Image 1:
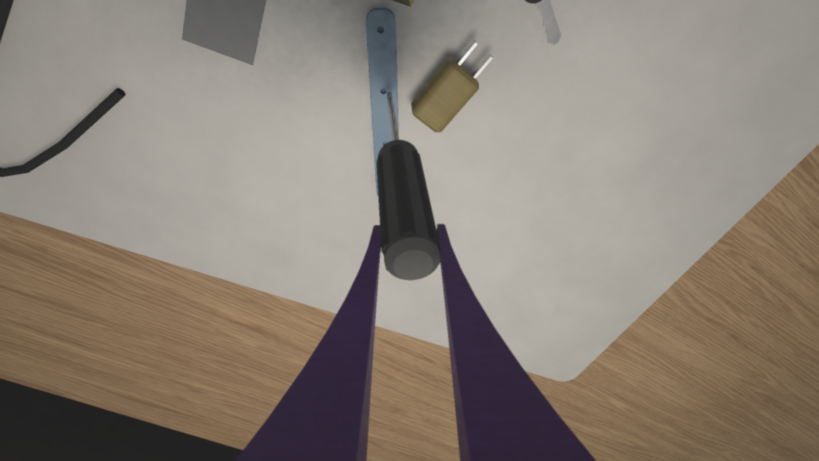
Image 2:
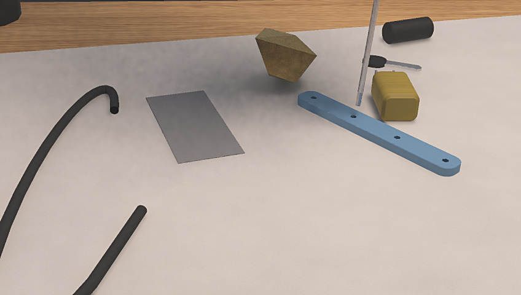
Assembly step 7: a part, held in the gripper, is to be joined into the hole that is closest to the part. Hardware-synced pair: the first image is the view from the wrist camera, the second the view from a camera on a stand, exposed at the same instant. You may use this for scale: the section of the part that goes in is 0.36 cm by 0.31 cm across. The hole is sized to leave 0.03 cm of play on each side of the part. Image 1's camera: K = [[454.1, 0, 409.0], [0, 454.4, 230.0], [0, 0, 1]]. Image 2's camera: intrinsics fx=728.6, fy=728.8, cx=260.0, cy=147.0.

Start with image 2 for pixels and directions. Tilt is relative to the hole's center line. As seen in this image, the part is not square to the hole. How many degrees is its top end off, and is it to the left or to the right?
4 degrees, to the right
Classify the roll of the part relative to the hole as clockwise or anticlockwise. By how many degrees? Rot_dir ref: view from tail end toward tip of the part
Hard to tell from this view: somewhere between 28° clockwise and 13° anticlockwise. I'd look again from closer, or from another side.
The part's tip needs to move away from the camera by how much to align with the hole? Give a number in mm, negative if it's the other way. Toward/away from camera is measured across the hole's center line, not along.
-3.1
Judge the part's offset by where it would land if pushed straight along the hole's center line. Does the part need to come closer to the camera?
Yes.
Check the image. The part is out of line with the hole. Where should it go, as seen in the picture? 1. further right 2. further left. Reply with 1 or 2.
2
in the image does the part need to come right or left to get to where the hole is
left
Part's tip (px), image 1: (389, 94)
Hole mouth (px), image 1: (383, 91)
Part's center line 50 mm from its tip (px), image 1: (394, 128)
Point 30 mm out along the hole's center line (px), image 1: (383, 107)
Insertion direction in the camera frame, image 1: [-0.05, -0.56, 0.82]
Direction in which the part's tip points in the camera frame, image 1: [-0.09, -0.61, 0.79]
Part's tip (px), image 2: (358, 105)
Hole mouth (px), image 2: (353, 116)
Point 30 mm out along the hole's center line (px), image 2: (357, 74)
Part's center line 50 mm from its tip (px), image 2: (371, 32)
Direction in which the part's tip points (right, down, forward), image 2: [-0.09, 0.86, 0.51]
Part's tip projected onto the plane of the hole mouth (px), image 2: (356, 114)
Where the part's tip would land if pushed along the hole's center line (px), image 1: (389, 90)
